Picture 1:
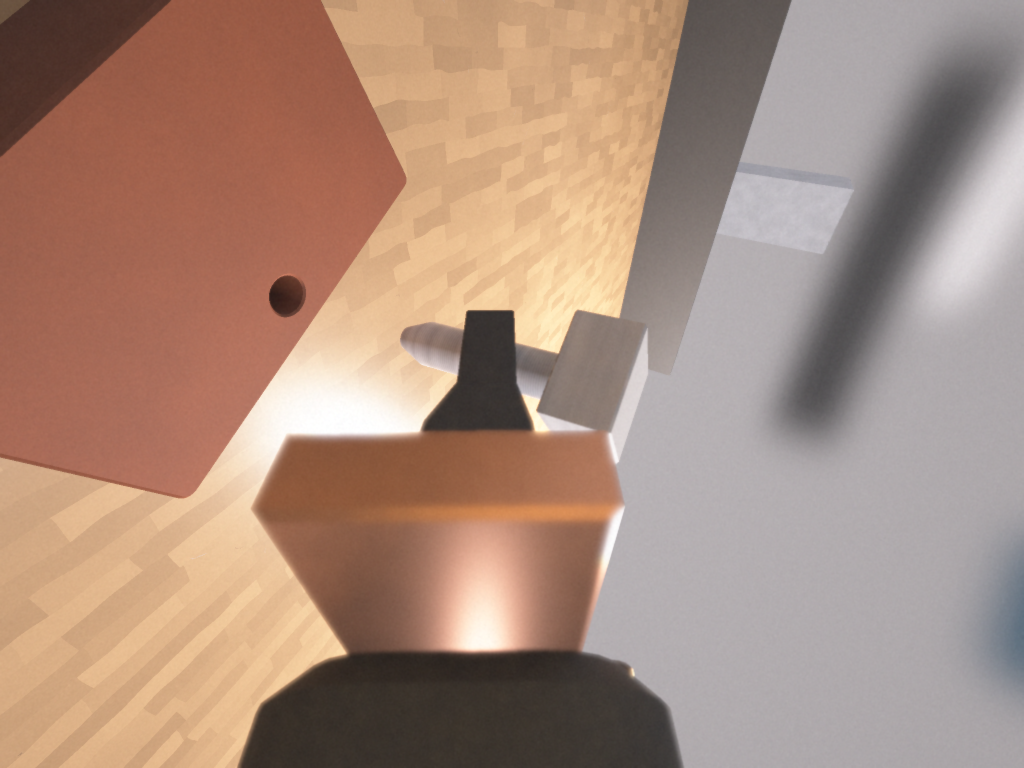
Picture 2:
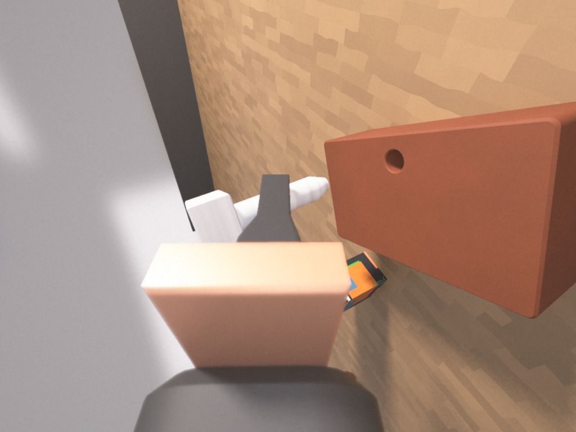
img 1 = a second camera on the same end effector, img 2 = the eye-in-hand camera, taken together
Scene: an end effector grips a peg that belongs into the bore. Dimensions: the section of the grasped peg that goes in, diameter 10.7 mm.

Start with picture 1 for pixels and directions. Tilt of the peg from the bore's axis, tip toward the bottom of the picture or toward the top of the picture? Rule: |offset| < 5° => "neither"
neither
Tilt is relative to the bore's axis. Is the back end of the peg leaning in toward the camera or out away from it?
toward
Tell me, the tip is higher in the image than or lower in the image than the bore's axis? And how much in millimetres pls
0 mm
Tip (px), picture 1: (407, 337)
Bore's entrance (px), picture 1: (288, 295)
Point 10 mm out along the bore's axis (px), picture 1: (314, 305)
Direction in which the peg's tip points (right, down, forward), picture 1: [-0.89, -0.26, 0.38]
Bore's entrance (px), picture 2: (393, 161)
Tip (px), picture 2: (325, 183)
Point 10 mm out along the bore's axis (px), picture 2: (378, 166)
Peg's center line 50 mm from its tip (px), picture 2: (212, 227)
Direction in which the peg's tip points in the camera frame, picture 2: [0.88, -0.36, 0.32]
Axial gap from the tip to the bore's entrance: 41 mm
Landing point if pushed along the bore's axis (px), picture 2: (393, 161)
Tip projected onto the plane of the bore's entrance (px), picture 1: (287, 295)
